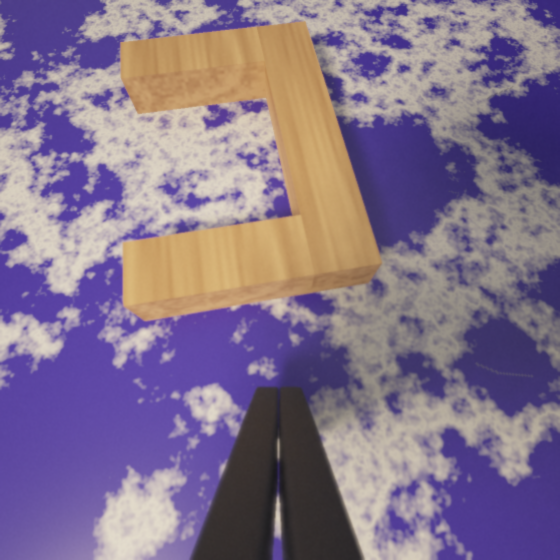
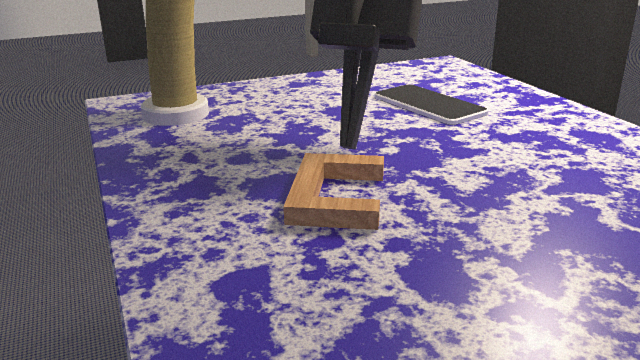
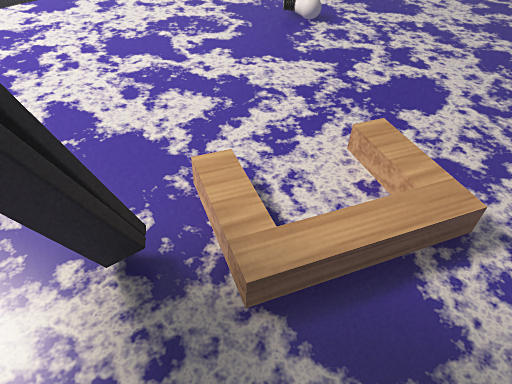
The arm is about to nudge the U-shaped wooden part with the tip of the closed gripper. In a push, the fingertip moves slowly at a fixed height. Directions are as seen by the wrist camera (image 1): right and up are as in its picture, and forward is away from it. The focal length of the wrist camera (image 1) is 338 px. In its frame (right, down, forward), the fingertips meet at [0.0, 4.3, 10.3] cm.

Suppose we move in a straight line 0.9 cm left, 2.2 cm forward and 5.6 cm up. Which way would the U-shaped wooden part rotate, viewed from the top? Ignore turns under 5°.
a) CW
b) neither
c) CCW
b
